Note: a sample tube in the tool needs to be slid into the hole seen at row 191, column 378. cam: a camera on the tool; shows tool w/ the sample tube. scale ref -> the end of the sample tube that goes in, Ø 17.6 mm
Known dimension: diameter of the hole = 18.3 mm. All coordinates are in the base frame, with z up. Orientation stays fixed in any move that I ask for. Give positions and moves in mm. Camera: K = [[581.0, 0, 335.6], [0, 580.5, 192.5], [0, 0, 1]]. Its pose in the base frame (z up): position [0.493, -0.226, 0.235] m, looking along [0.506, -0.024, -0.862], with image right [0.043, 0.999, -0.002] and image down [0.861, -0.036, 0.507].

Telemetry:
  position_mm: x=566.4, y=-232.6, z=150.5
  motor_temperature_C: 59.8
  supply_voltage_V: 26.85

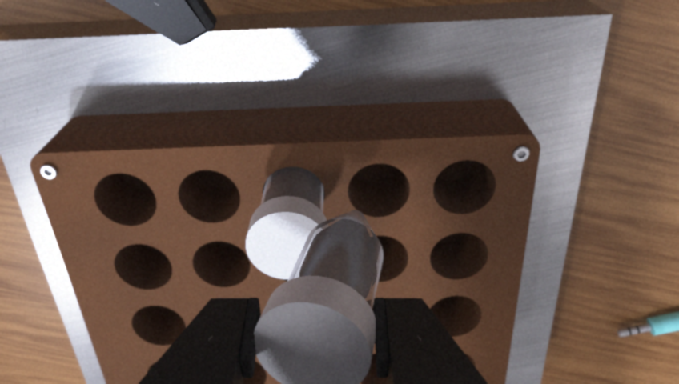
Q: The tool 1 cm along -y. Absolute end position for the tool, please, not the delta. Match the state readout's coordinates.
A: x=566.4, y=-242.6, z=150.5

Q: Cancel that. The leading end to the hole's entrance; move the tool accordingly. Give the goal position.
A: x=575.1, y=-225.3, z=123.0
